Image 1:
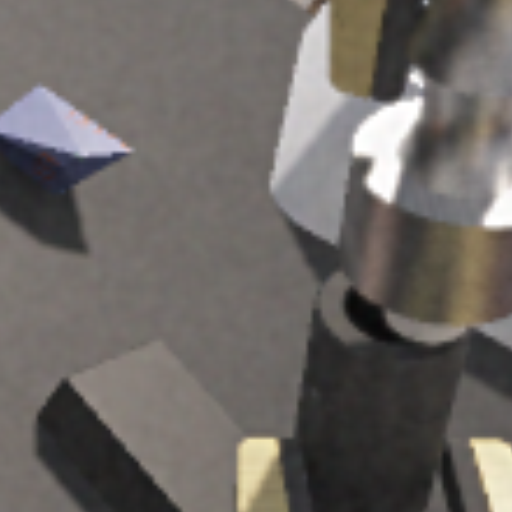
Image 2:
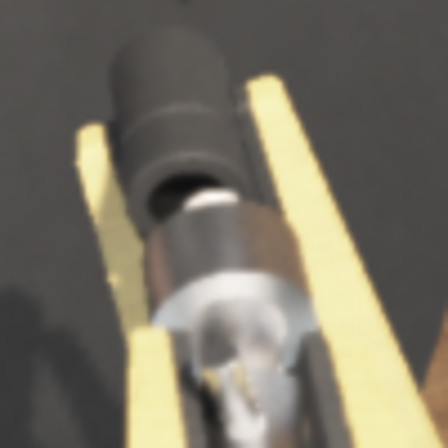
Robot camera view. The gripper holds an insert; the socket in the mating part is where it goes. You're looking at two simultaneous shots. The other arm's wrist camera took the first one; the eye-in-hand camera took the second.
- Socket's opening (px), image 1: [393, 308]
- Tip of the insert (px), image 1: [425, 314]
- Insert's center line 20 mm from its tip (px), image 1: [467, 128]
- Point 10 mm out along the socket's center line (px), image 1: [411, 221]
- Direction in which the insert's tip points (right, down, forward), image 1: [0.03, 0.75, 0.66]
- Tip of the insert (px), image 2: [213, 215]
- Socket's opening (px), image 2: [187, 202]
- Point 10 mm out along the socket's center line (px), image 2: [198, 267]
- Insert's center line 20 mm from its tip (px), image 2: [238, 353]
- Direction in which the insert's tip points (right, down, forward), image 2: [0.04, -0.67, 0.74]
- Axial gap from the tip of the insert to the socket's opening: 1.1 mm
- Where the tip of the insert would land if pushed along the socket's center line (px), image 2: [212, 209]
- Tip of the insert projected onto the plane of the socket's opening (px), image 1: [423, 323]

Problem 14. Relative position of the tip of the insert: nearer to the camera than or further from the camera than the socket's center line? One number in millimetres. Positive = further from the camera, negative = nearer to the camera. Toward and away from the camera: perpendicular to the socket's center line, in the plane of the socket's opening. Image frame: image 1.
-1.1

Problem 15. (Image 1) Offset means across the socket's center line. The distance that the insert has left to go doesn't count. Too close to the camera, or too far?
Too close.

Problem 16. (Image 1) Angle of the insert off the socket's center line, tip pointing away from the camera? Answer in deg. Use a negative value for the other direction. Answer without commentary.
0.0

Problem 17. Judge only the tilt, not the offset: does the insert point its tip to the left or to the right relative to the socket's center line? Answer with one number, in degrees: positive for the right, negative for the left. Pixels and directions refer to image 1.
0.0
